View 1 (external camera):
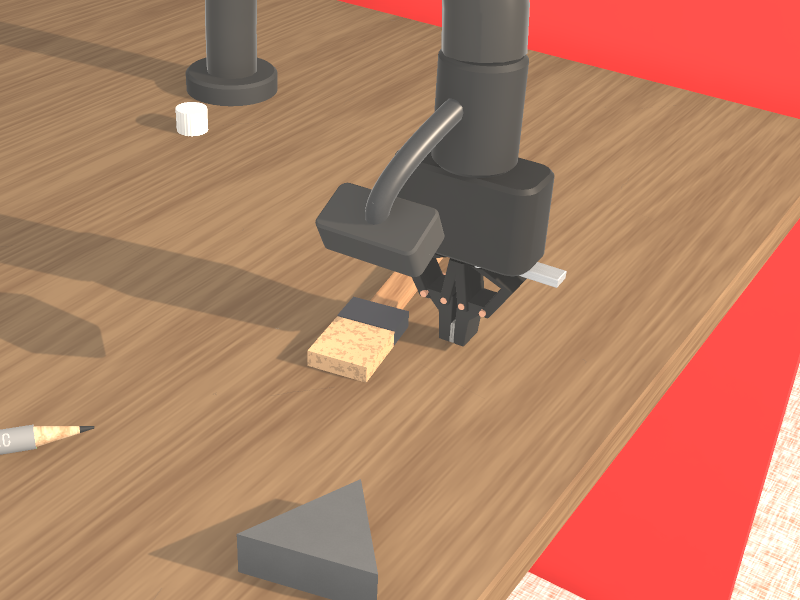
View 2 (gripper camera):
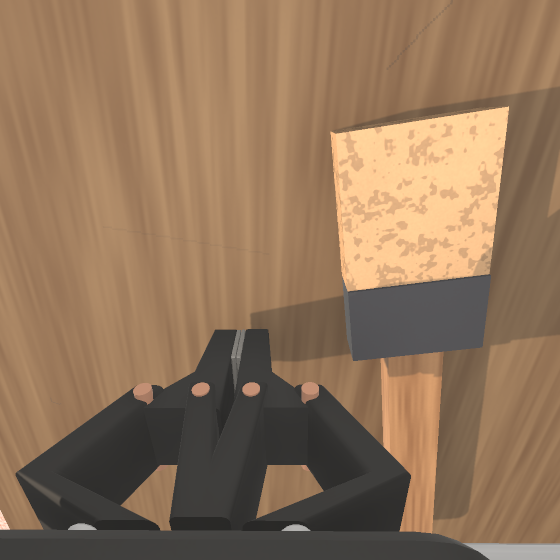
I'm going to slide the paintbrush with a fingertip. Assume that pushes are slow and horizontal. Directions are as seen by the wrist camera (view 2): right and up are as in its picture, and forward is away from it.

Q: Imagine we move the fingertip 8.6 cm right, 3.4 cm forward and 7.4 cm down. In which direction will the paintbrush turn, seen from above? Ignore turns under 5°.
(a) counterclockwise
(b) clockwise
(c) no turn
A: a

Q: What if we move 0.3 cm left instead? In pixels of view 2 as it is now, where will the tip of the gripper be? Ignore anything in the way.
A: [234, 354]

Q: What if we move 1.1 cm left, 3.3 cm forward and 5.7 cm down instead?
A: [227, 465]

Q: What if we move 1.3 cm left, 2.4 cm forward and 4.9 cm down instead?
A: [217, 458]
